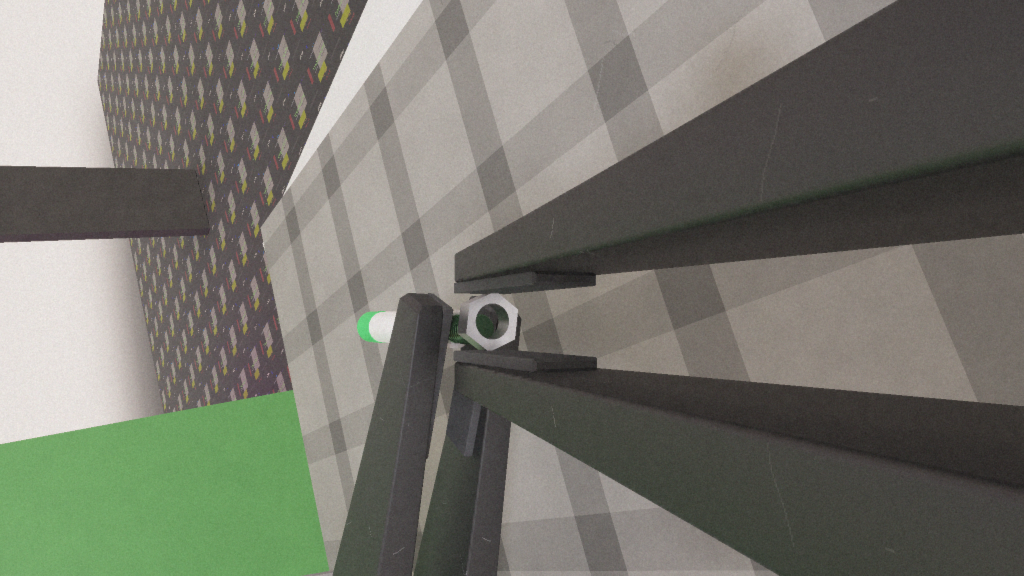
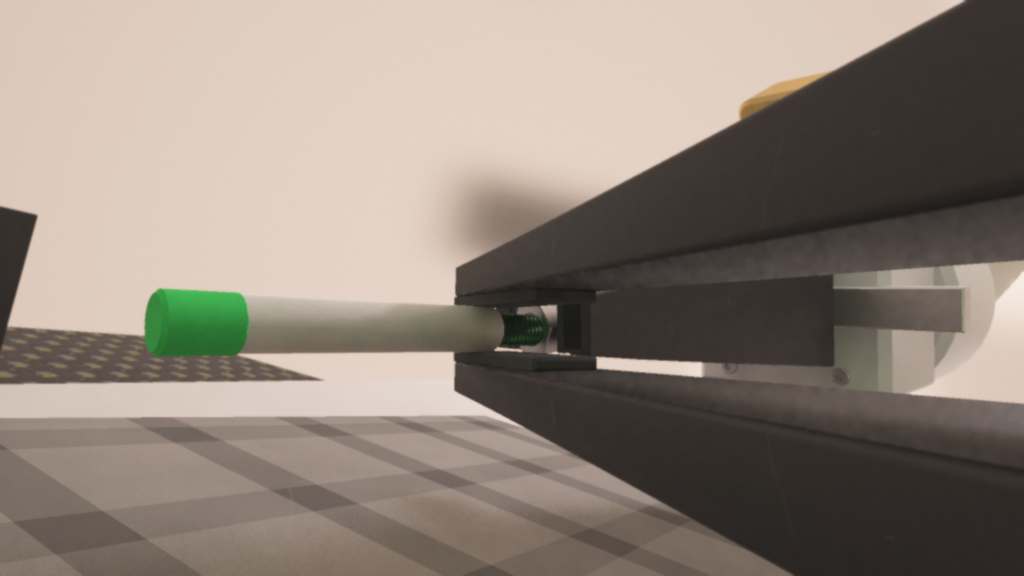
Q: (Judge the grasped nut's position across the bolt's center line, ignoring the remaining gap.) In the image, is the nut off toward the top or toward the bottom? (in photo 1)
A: Top

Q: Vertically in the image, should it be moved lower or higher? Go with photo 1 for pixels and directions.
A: Lower

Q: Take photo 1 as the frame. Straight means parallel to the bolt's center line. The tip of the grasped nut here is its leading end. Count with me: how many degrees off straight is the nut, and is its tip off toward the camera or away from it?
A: 6 degrees, away from the camera.
